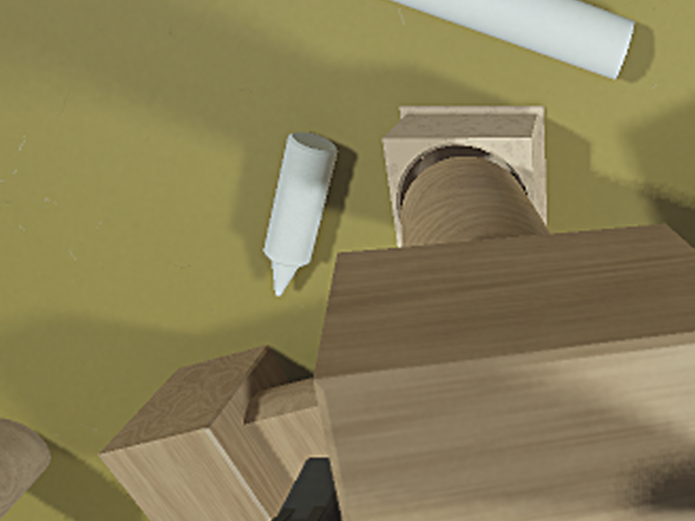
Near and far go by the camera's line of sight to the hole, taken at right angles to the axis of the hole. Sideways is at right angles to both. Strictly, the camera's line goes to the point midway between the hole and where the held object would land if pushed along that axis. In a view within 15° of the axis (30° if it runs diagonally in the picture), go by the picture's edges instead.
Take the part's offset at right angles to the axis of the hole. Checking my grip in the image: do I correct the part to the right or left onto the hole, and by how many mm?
Left, 2 mm
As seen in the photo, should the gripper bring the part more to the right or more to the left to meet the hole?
It should bring it more to the left.
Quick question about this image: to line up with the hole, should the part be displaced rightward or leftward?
It should be displaced leftward.
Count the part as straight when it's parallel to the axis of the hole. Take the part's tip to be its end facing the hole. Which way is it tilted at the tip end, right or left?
left
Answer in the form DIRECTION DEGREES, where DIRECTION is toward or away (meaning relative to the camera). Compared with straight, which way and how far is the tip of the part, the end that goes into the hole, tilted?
away 9
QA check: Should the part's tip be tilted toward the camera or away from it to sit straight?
The tip should be tilted 9° toward the camera.
